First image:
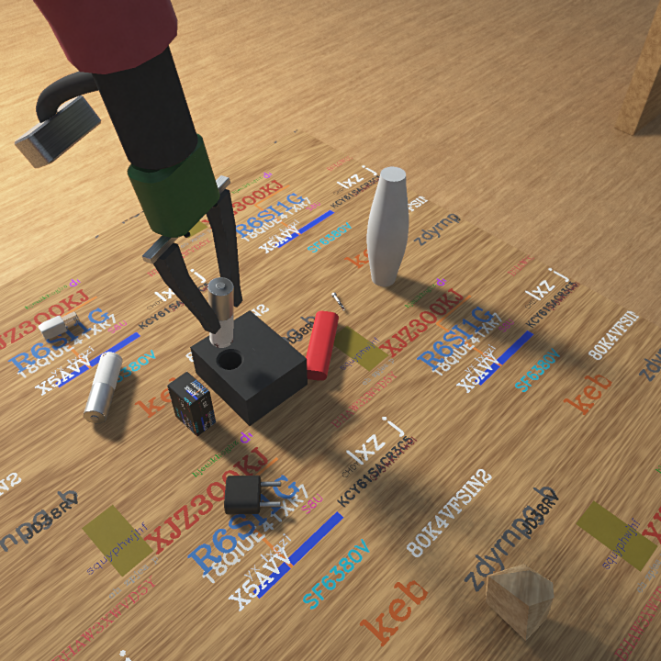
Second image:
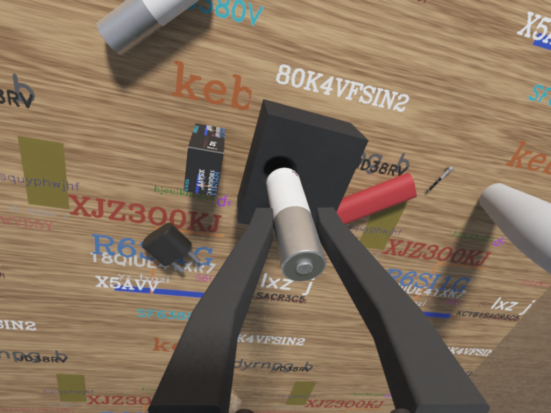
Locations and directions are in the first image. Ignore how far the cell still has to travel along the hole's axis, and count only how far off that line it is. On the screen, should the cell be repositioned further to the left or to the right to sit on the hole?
It should be repositioned further to the right.
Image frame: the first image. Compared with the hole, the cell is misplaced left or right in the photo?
Left
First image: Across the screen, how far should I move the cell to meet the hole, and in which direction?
4.6 mm to the right
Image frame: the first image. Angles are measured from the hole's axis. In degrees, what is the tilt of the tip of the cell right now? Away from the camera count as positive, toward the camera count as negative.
+4°
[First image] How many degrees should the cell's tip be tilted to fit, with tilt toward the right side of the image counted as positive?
5°
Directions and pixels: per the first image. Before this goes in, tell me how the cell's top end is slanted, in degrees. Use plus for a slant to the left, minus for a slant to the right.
-5°
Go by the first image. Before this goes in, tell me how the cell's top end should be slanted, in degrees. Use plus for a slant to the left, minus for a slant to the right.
+5°
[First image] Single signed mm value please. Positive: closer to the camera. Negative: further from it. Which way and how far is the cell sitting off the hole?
-3.5
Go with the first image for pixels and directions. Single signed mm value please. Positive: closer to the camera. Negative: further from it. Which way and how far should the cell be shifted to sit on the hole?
3.5
